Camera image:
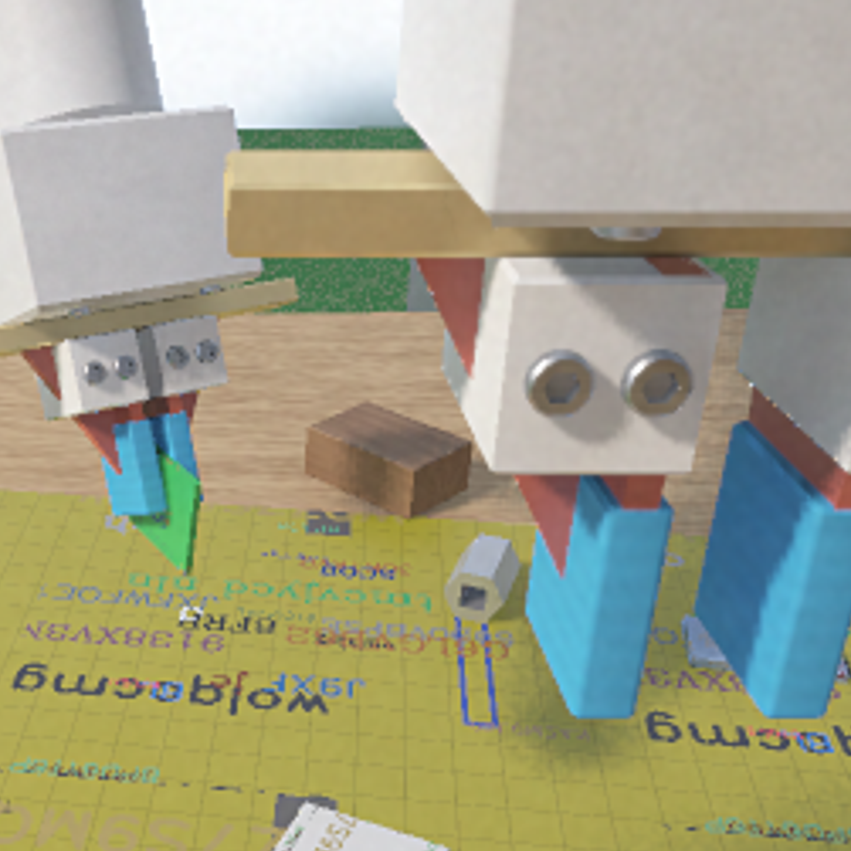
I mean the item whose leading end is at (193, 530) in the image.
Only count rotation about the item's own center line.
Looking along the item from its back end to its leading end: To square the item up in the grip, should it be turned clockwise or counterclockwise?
Clockwise
